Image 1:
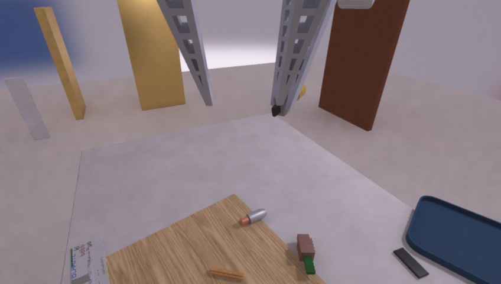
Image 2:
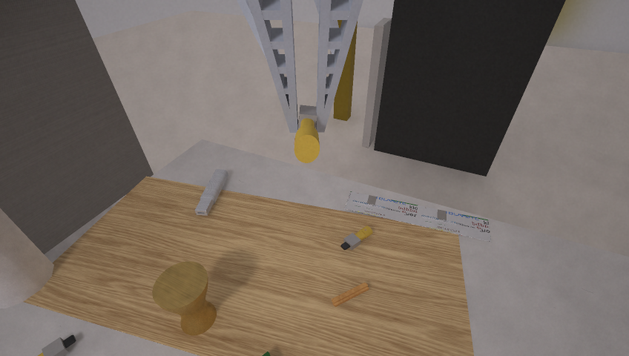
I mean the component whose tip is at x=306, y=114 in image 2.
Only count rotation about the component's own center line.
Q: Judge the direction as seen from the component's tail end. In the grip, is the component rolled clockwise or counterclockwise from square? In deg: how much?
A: 6.2° clockwise
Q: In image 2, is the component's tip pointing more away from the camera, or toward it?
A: away
